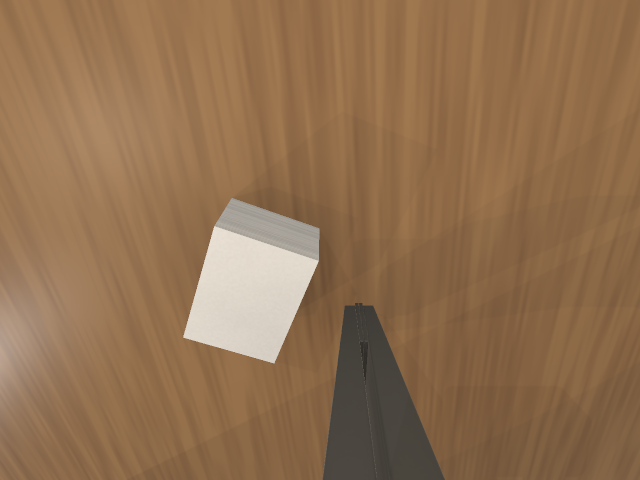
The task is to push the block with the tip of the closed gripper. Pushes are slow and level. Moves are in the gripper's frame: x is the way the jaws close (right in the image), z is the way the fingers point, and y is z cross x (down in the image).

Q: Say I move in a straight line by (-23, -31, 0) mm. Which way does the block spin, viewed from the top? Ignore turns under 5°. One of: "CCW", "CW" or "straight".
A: CCW

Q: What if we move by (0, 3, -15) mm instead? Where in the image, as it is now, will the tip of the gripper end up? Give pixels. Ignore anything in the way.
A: (361, 373)
